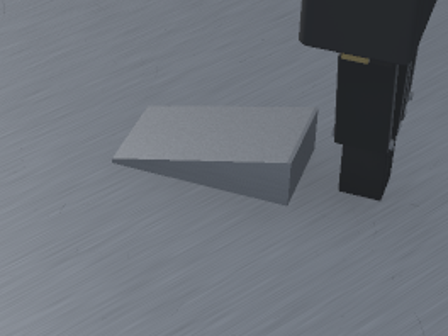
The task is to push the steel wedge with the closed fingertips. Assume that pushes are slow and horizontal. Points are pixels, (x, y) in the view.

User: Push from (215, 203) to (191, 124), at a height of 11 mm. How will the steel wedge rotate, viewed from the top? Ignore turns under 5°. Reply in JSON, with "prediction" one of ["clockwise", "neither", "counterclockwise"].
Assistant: {"prediction": "clockwise"}

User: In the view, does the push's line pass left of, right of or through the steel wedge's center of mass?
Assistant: Left of it

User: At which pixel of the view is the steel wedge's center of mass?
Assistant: (237, 147)

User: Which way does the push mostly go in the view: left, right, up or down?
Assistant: up
